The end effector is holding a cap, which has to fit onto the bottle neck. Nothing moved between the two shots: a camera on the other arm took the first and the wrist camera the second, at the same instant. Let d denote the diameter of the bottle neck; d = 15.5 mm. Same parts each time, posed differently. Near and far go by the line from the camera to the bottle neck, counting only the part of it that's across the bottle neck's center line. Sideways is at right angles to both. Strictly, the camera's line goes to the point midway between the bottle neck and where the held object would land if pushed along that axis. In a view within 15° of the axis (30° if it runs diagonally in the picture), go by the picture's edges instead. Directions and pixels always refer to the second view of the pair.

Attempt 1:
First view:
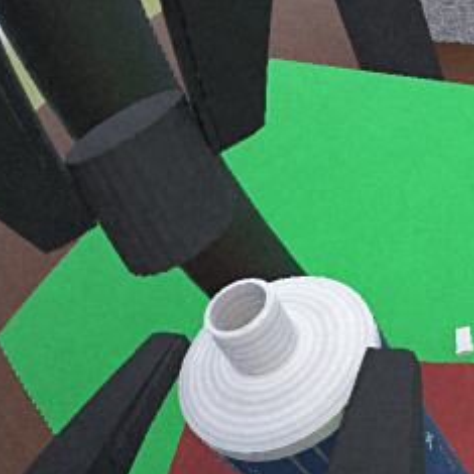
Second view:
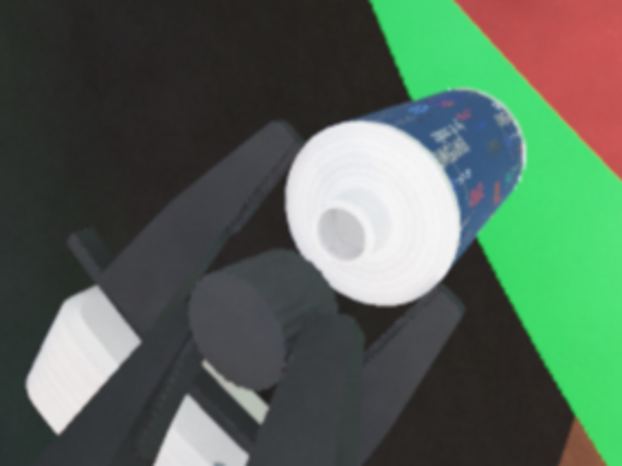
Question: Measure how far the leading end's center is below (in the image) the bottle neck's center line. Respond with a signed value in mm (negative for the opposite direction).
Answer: 5
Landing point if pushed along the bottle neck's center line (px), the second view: [340, 264]
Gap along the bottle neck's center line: 22 mm

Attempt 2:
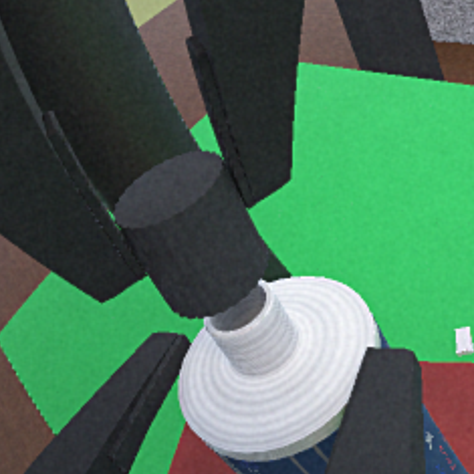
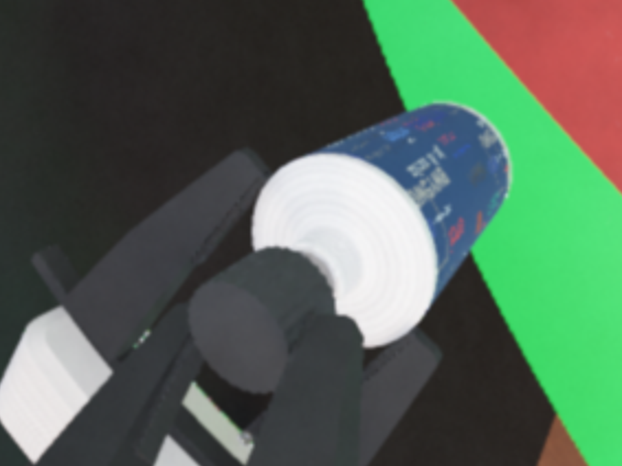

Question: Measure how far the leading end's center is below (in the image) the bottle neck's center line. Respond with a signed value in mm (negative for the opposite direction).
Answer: 0
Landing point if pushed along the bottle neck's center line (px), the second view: [307, 281]
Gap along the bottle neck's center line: 8 mm

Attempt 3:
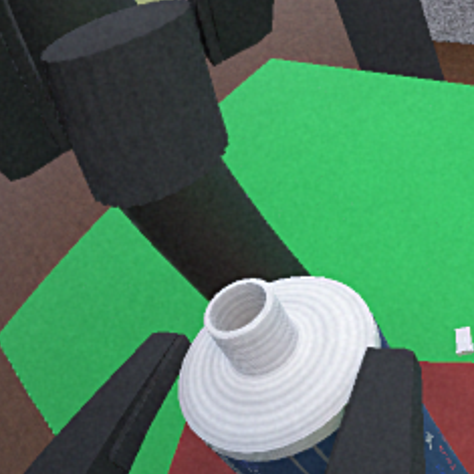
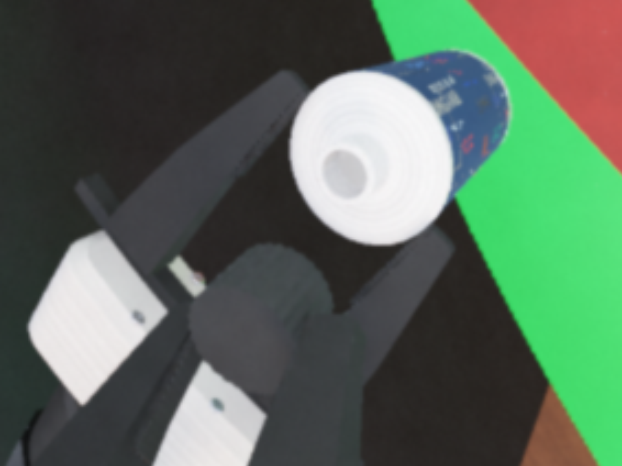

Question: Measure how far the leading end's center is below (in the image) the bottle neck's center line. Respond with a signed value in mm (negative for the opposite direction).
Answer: 13
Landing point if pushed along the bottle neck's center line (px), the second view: [354, 233]
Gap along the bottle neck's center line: 37 mm

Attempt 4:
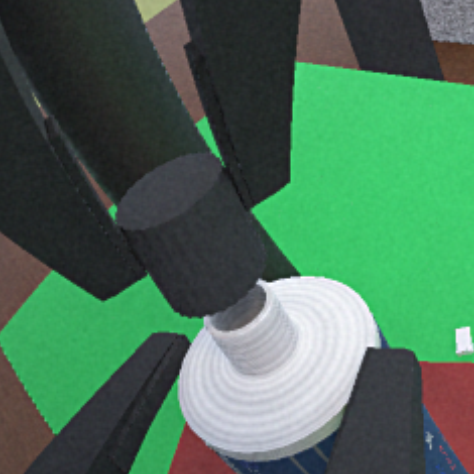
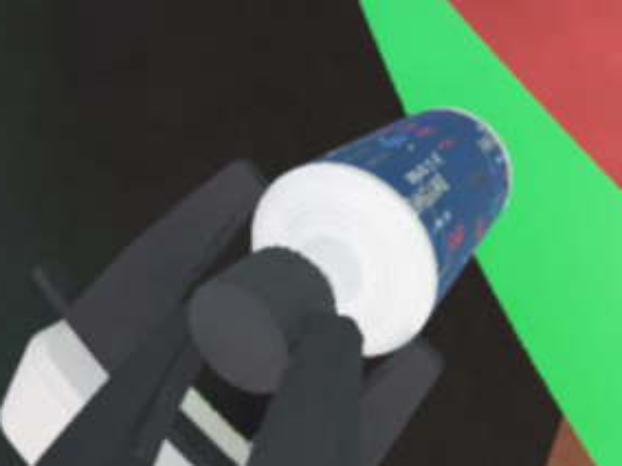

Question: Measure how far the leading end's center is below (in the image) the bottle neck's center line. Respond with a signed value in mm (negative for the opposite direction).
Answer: -1
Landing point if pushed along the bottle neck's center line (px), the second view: [305, 283]
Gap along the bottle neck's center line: 7 mm

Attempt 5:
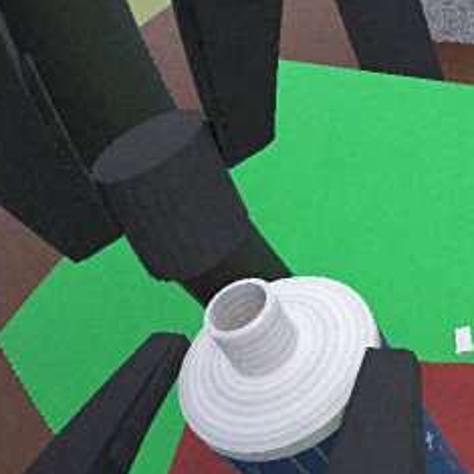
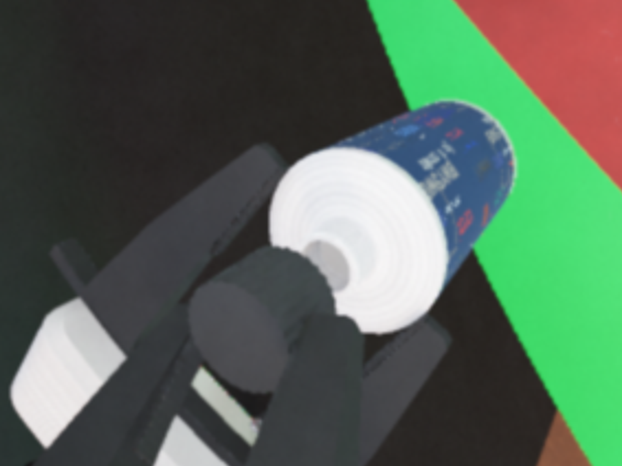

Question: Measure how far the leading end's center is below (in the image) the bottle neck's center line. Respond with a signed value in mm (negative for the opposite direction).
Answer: 0
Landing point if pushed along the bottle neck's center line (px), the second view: [324, 267]
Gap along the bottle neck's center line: 16 mm
